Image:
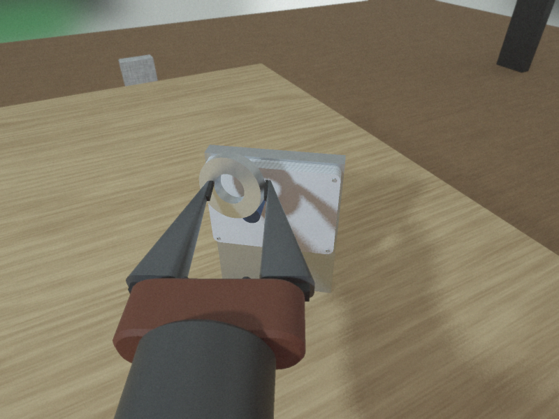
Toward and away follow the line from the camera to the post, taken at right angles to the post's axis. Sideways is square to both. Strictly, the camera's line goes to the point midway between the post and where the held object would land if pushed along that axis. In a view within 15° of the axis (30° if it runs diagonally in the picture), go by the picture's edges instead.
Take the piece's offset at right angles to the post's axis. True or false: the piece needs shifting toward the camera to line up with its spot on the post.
False
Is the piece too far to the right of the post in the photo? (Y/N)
N
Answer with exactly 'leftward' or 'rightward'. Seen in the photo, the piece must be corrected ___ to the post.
rightward
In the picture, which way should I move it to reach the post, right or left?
right
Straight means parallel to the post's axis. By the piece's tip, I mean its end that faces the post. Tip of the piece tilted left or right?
Right
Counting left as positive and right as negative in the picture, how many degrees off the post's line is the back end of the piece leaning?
11°
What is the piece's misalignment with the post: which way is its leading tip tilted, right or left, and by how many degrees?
Right, 11 degrees
